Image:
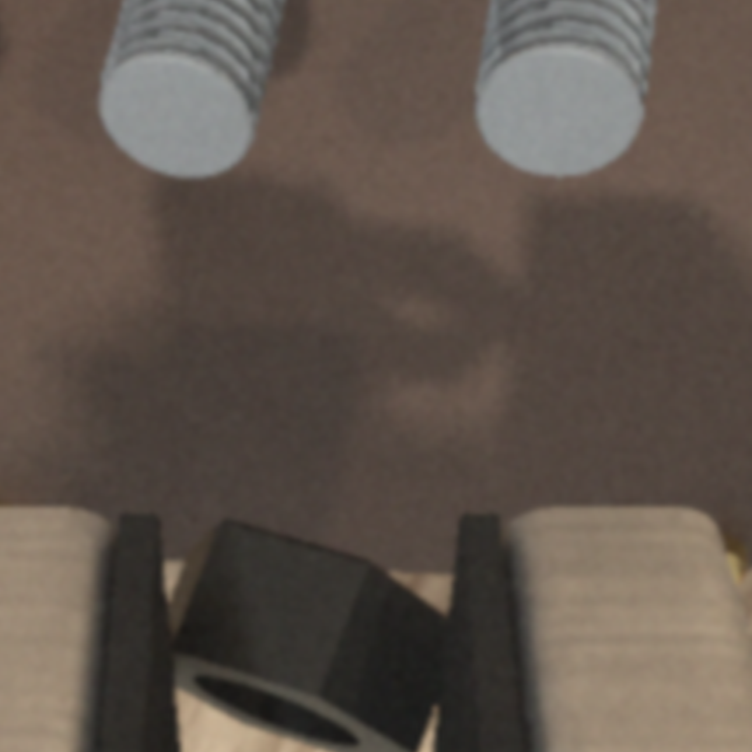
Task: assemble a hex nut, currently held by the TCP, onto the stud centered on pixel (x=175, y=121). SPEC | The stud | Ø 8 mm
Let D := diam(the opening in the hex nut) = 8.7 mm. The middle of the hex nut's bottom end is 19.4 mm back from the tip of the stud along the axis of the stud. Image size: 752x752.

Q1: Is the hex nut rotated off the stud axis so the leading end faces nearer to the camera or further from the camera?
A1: Nearer
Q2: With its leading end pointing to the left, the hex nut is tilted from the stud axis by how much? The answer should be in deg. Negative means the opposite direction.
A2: -9
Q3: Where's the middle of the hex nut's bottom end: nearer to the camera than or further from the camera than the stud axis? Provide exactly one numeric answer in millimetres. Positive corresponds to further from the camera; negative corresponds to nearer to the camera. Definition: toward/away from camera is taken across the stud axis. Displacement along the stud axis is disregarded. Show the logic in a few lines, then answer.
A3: Leading end at (325, 584), stud at (175, 121)
Gap along the axis ≈ 19.4 mm
Pushed straight on, it lands at (382, 274)
Its miss has a component of 98.2 px further from the camera
Scale that way ≈ 13.87 px/mm
Offset = 98.2 / 13.87 = 7.1 mm
Final answer: 7.1
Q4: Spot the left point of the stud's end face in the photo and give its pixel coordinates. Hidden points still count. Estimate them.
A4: (98, 102)
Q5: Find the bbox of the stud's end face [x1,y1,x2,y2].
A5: [98, 58, 251, 179]
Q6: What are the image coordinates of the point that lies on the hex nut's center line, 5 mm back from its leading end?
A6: (289, 677)
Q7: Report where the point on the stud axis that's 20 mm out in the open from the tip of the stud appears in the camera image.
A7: (88, 458)
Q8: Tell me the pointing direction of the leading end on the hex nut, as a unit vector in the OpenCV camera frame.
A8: [0.36, -0.93, 0.13]
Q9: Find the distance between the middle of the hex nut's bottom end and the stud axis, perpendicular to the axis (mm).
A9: 13.9 mm
